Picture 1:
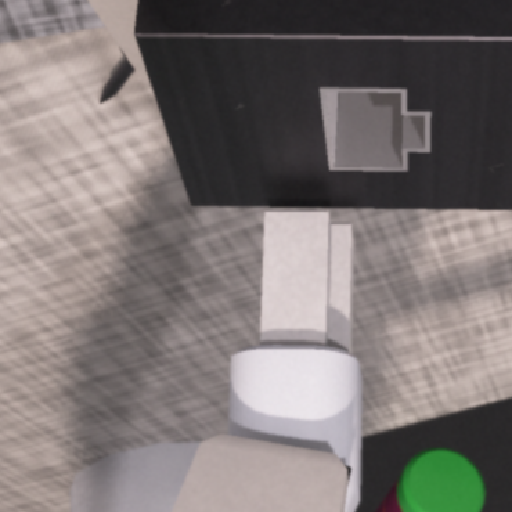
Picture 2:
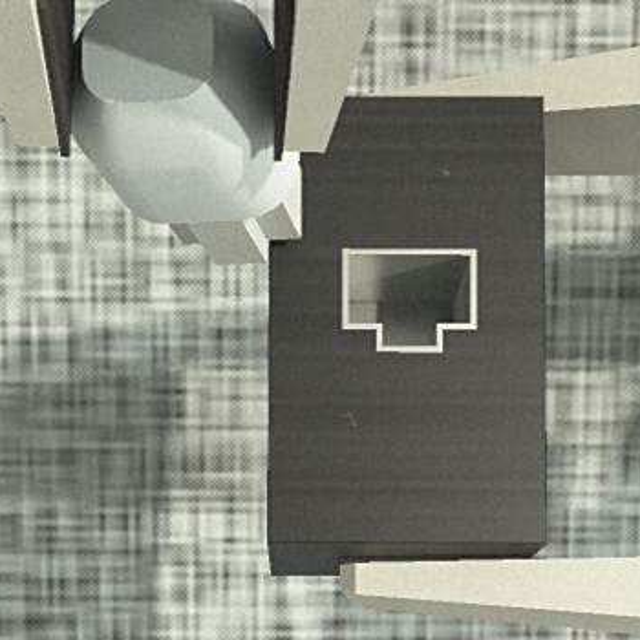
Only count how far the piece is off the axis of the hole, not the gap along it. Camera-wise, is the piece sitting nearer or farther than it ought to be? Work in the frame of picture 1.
farther
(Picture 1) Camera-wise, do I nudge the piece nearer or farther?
nearer
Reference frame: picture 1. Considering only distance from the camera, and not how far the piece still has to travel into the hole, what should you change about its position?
Move it closer to the camera
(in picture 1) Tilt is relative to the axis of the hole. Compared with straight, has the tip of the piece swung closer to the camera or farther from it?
closer
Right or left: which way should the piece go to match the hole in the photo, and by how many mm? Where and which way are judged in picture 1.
Right, 6.0 mm
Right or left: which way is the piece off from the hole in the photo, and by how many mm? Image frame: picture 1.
Left, 6.0 mm
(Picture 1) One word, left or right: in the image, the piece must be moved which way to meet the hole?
right
